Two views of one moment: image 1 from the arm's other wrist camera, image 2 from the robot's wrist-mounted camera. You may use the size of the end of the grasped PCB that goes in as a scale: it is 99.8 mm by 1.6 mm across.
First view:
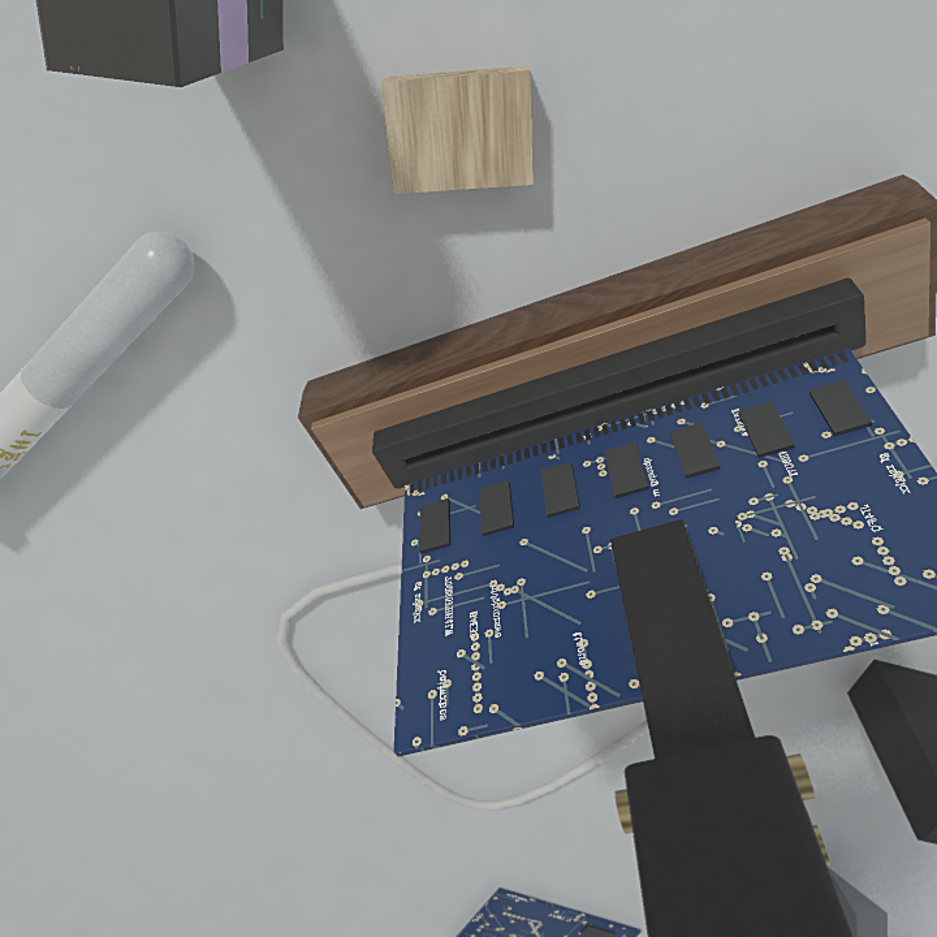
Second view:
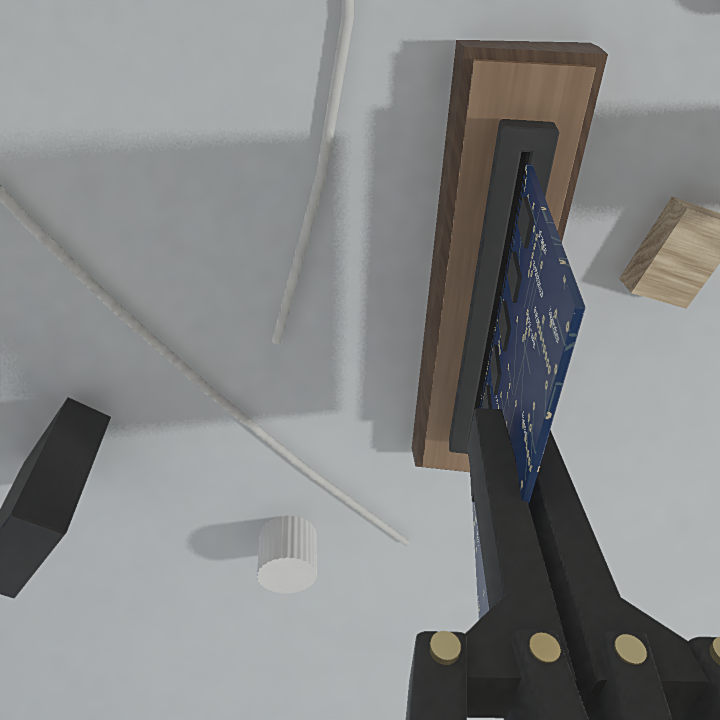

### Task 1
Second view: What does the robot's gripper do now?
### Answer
It's lined up and straight, so push it straight in.
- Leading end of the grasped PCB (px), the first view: (614, 422)
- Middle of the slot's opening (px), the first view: (608, 401)
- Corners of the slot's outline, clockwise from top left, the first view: (411, 458), (826, 329), (827, 337), (415, 465)
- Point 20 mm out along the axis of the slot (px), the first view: (624, 460)
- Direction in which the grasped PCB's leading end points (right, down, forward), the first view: [-0.03, -0.67, 0.74]
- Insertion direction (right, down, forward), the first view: [-0.03, -0.67, 0.74]
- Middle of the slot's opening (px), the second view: (494, 321)
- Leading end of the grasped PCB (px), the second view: (495, 335)
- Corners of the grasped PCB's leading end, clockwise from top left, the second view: (523, 174), (530, 174), (475, 452), (470, 451)
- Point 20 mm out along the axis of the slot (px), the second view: (498, 360)
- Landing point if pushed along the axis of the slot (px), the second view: (494, 321)
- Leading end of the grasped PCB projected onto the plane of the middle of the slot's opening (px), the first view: (608, 401)
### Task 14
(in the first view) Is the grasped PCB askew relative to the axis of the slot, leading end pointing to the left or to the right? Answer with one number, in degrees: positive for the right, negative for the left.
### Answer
0
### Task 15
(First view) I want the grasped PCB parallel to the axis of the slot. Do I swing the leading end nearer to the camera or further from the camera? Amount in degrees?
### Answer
Nearer, 1°
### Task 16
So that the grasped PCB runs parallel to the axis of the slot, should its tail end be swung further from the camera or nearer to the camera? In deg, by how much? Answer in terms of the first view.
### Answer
Further, 1°
